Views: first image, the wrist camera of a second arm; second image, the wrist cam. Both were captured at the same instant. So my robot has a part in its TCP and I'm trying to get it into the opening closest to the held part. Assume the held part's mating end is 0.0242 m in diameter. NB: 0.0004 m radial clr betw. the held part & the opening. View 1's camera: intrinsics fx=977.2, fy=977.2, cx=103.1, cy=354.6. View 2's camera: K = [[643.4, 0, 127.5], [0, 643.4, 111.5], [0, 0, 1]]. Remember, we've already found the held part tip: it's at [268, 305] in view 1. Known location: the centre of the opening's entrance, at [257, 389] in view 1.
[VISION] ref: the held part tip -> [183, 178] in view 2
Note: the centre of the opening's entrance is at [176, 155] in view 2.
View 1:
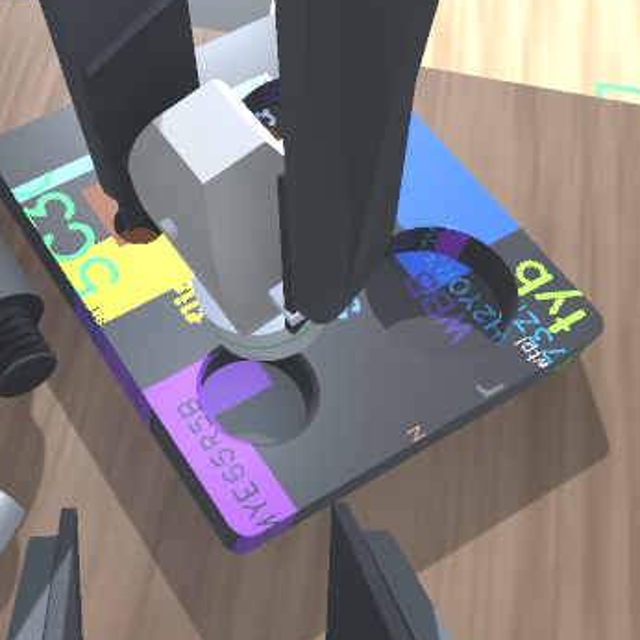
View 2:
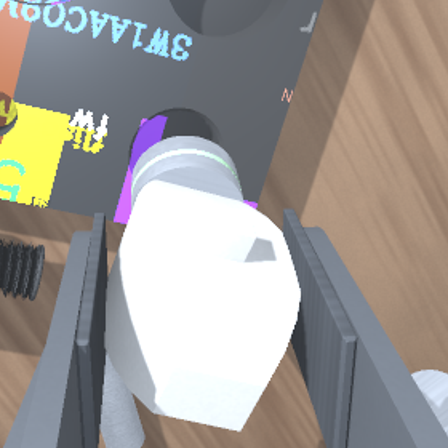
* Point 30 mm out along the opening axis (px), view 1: [279, 323]
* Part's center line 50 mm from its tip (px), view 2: [202, 350]
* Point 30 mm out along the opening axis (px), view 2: [205, 193]
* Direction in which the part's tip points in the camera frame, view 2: [0.02, -0.46, 0.89]
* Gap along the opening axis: 27 mm
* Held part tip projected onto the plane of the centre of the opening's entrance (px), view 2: [160, 146]
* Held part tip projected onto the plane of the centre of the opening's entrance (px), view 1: [250, 367]
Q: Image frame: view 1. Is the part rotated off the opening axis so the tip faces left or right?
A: Right
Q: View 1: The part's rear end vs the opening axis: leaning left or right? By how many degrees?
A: Left, 14.6°
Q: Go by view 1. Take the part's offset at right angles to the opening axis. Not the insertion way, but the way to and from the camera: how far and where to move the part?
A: 5 mm closer to the camera
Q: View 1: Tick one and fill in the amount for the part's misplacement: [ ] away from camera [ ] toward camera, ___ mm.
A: Away from camera, 5 mm
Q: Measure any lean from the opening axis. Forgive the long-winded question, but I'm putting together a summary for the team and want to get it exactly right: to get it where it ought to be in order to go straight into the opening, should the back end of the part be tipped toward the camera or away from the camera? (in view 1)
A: Away
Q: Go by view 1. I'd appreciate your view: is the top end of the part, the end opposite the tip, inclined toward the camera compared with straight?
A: Yes
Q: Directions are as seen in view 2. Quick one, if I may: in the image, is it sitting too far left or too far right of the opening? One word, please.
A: left
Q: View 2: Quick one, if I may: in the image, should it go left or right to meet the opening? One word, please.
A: right
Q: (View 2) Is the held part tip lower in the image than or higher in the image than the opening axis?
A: Higher
